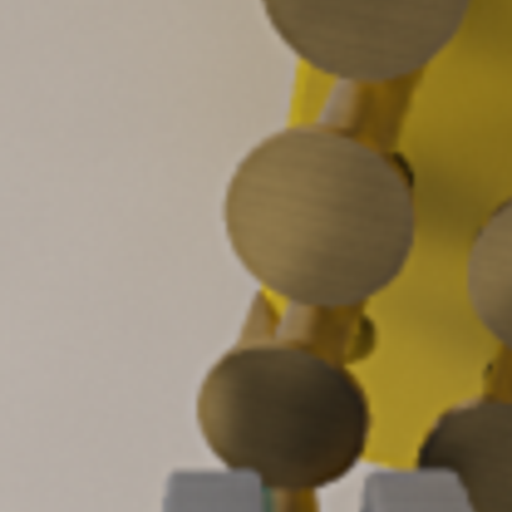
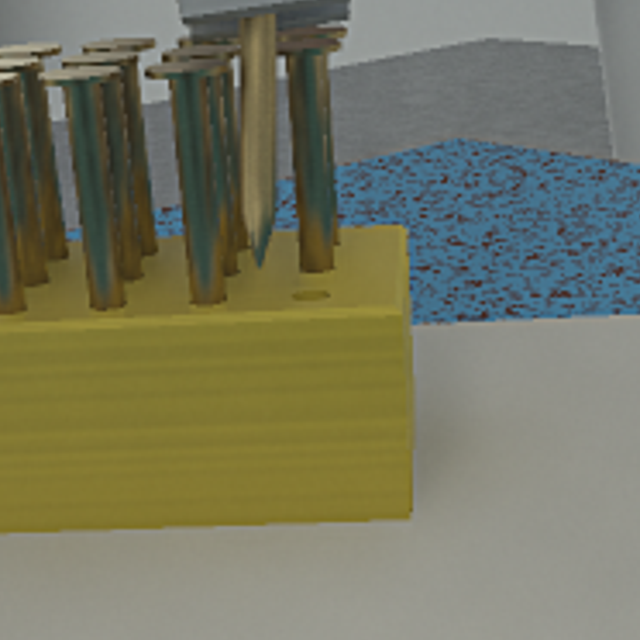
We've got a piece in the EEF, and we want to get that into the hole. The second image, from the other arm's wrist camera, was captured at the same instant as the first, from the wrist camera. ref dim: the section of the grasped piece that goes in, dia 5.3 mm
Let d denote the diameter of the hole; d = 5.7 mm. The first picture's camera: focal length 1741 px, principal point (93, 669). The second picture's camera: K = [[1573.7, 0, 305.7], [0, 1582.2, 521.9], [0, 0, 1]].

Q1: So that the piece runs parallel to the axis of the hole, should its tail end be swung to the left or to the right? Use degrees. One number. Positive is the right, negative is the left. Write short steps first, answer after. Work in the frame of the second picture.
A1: Tip at (259, 267)
30 mm back along its center line: (257, 50)
If it were straight, that would be at (241, 48)
The difference has a component of 15.3 px to the right
At about 7.27 px/mm, that's 15.3 / 7.27 = 2.1 mm
Its tail end leans asin(2.1 / 30) = 4° that way, so its tip points to the left
Answer: -4
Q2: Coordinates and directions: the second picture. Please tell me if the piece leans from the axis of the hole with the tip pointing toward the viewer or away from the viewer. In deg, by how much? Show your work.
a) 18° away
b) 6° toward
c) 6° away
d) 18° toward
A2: If it were straight, the piece would be seen about 75° from end-on
It's seen about 93° from end-on
Its tail end leans 93 - 75 = 18° away from the viewer, so its tip points toward the viewer
Answer: d
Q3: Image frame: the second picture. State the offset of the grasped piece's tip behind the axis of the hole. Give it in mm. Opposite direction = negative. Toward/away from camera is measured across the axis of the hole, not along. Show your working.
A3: The second picture: tip at (259, 267), hole at (310, 295)
The first picture: tip at (259, 293), hole at (345, 335)
Let g be the gap along the axis, d the offset away from the second picture's camera, and s the offset to the right in the second picture
s ≈ -7.1 mm
In the second picture it looks 4.4 mm out along the axis: 0.96 g + 0.27 d = 4.4
In the first picture it looks -7.7 mm across the axis (right is positive): 0.97 d + 0.23 s = -7.7
Solving: g = 6.3 mm, d = -6.3 mm
Answer: -6.3
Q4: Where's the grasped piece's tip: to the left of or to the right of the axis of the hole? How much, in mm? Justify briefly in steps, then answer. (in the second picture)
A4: Tip at (259, 267), hole at (310, 295)
Gap along the axis ≈ 6.4 mm
Pushed straight in, it lands at (263, 311)
Its miss has a component of 48.5 px to the left
Scale that way ≈ 6.85 px/mm
Offset = 48.5 / 6.85 = 7.1 mm
Answer: 7.1 mm left
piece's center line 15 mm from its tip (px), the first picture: (272, 412)
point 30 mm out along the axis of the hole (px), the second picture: (296, 86)
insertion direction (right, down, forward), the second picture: [0.07, 0.91, 0.41]
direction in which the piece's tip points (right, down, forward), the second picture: [0.01, 0.99, 0.11]
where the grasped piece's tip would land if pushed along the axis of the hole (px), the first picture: (277, 253)
